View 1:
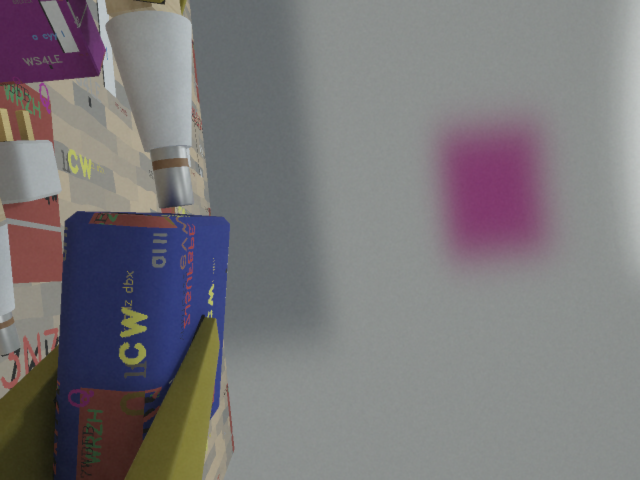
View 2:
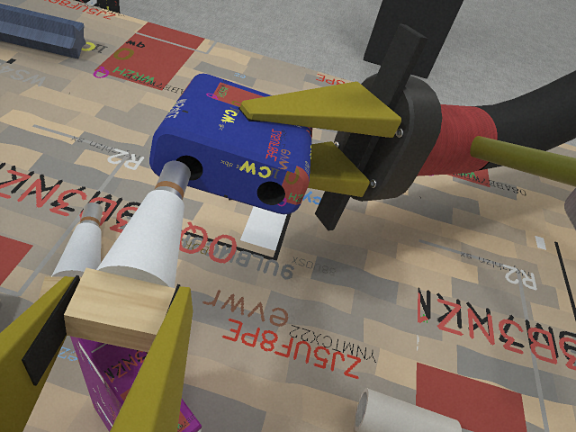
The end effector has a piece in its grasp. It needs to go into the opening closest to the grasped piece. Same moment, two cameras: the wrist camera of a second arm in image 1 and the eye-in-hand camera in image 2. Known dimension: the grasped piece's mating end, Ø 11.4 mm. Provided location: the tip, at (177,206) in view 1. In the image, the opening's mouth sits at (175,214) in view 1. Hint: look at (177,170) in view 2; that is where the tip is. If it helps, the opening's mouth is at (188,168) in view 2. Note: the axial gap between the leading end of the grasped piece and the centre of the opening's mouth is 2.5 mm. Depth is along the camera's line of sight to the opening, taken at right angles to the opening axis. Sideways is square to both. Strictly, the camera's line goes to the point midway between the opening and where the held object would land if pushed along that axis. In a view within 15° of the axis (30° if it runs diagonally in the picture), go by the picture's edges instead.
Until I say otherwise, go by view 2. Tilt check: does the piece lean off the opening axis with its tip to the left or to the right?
Left
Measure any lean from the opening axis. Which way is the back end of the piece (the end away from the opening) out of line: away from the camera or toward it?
Away from the camera
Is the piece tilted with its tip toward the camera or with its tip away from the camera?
It's tilted 10° with its tip toward the camera.
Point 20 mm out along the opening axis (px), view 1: (179,151)
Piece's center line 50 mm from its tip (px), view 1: (153,52)
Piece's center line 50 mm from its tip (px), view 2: (140,269)
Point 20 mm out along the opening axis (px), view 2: (175,194)
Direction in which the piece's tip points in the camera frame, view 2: [0.09, -0.73, 0.68]
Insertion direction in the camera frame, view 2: [0.07, -0.58, 0.81]
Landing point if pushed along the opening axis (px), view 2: (179,167)
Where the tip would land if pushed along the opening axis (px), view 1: (176,214)
